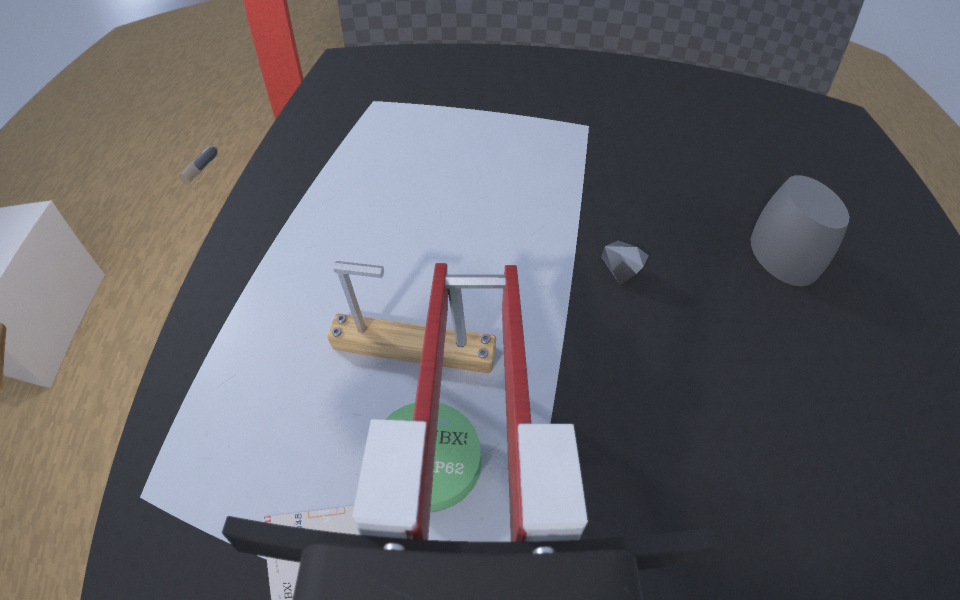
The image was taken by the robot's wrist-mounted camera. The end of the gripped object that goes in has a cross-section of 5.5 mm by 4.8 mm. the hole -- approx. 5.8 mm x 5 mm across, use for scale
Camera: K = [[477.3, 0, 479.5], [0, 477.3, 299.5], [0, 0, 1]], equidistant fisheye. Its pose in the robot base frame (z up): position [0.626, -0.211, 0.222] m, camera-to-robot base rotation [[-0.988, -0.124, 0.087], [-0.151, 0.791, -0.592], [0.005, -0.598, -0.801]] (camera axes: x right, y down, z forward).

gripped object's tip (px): [461, 342]
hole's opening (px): [461, 343]
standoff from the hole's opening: 0.0109 m
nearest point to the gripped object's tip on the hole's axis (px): [460, 331]
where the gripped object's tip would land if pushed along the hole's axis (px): [462, 353]
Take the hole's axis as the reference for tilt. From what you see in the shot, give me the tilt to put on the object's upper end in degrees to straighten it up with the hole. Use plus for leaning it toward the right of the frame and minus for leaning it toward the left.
2°
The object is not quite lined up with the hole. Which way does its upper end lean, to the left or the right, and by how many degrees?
To the left, 2°
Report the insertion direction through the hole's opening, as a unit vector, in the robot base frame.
[0.00, 0.00, -1.00]
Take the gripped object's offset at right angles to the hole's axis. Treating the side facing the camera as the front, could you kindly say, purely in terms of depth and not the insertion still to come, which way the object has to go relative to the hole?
Toward the back
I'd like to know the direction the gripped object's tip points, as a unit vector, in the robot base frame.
[-0.01, -0.13, -0.99]
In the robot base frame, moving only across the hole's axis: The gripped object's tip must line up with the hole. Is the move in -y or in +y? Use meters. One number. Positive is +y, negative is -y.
-0.0062
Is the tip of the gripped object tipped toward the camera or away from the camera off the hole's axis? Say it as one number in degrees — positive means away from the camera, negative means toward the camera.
7
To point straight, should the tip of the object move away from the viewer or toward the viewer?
toward
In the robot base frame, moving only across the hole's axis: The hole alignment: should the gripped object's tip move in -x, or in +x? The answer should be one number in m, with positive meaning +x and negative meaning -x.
0.0016
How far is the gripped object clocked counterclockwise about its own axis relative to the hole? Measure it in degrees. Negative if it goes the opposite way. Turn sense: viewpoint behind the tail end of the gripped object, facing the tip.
8
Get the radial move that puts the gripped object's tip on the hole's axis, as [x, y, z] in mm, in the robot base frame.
[1.6, -6.2, 0.0]
